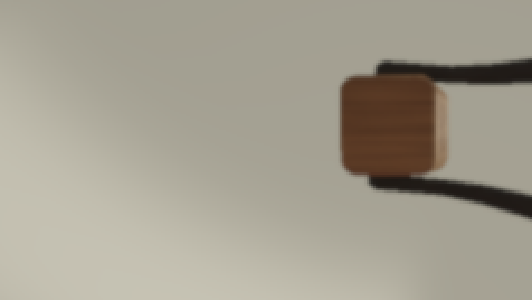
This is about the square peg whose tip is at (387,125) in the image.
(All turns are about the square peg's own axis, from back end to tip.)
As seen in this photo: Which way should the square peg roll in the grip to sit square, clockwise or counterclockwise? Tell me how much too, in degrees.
5 degrees clockwise
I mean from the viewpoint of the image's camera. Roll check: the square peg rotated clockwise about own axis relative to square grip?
No
